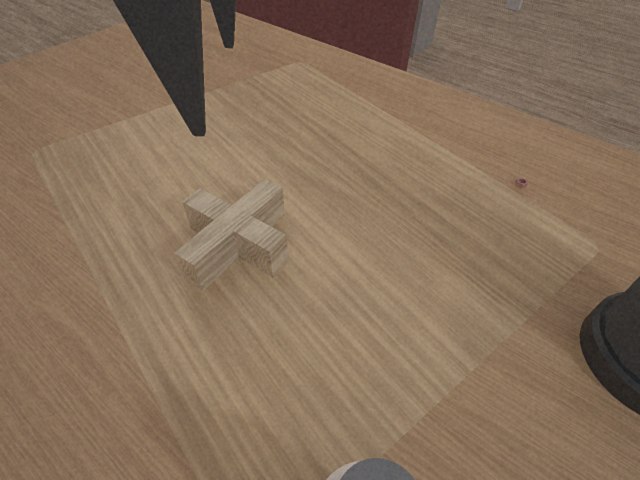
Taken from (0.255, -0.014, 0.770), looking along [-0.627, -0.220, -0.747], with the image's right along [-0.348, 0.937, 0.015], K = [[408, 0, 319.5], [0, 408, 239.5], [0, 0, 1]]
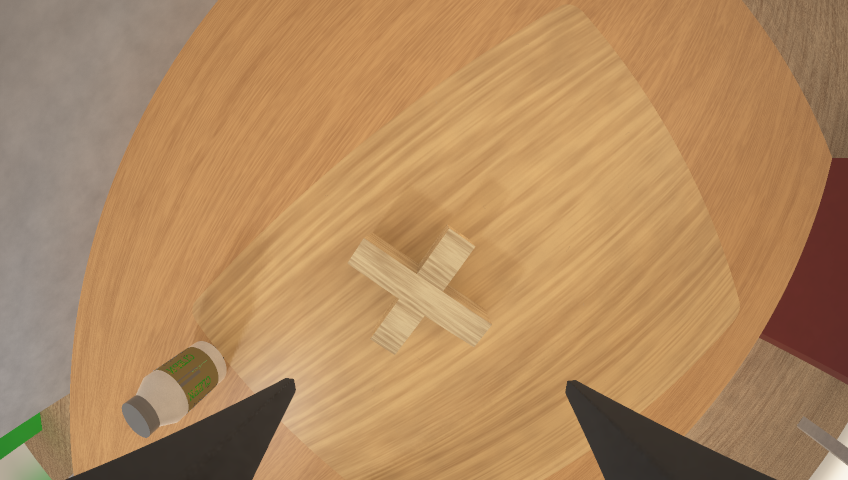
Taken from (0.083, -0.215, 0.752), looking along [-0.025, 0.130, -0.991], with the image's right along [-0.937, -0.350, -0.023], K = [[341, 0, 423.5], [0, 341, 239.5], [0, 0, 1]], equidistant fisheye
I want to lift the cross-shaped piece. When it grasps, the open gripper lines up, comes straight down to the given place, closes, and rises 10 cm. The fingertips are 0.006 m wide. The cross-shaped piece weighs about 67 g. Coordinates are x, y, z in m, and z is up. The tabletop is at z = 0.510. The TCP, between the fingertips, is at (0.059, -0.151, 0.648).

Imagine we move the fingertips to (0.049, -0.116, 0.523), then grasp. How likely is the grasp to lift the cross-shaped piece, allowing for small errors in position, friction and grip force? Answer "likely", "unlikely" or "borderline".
borderline

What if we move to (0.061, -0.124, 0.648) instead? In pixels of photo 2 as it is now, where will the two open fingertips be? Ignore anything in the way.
(278, 429) and (527, 439)

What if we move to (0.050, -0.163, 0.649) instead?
(322, 369) and (598, 365)
